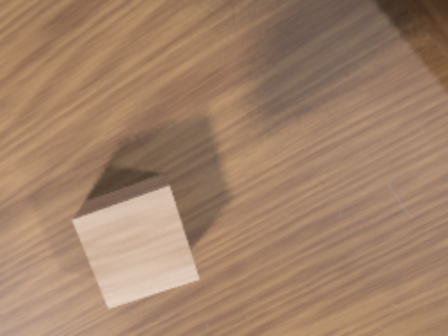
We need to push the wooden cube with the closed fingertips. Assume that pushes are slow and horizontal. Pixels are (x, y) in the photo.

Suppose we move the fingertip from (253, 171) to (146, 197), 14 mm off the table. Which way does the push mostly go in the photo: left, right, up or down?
left

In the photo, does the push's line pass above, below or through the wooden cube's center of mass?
Above it

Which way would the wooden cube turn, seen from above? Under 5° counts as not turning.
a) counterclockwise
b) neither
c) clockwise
a
